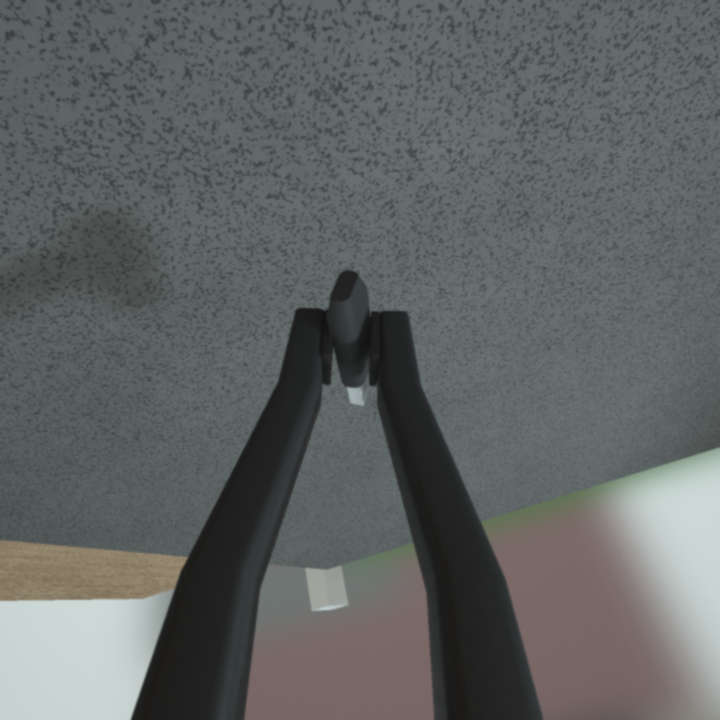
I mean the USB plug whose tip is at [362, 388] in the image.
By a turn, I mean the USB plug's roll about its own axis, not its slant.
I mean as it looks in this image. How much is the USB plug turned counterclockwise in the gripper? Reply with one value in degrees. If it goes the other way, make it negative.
-15.2
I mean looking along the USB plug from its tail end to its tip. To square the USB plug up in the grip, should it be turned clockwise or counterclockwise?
counterclockwise
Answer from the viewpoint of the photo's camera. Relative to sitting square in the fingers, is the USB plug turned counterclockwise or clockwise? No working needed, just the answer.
clockwise
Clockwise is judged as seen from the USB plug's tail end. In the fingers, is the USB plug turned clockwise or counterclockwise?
clockwise
